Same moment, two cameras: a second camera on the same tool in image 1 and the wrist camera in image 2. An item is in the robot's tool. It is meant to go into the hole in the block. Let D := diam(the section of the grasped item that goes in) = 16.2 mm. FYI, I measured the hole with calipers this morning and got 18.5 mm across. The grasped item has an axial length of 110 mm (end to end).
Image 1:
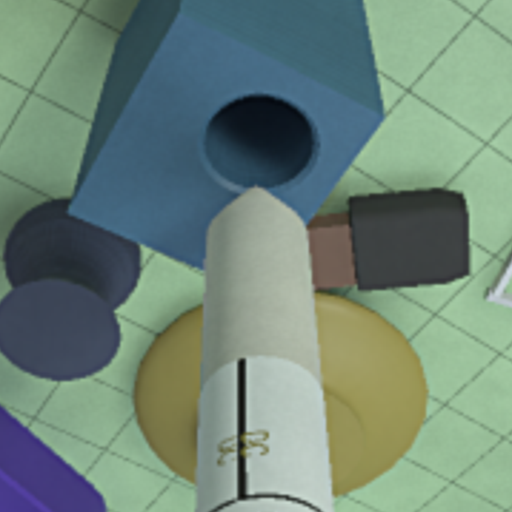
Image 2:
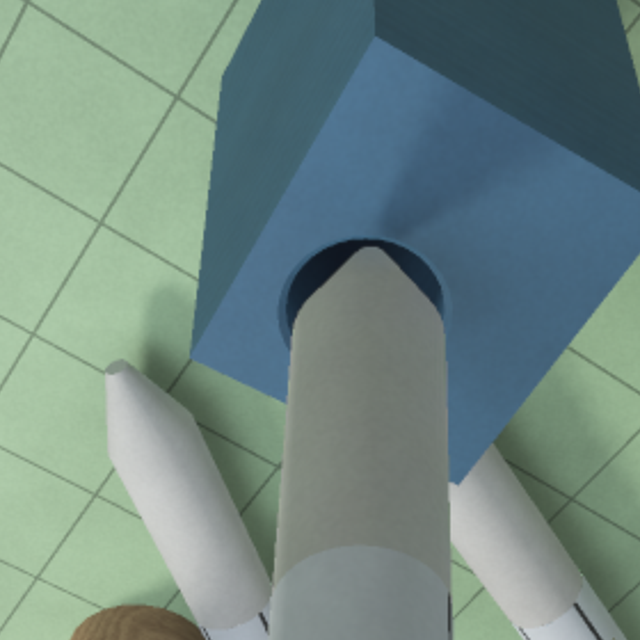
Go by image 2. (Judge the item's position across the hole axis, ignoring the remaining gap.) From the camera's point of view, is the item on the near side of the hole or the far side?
The near side.
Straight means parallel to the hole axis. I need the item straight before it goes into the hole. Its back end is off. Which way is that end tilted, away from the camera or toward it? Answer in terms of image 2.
Away from the camera.
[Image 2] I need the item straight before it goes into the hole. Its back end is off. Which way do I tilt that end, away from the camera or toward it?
Toward the camera.
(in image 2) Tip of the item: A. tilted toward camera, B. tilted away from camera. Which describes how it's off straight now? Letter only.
A
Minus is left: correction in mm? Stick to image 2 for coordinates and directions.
-0.7 mm
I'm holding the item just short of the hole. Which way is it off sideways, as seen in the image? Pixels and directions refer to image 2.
Right.
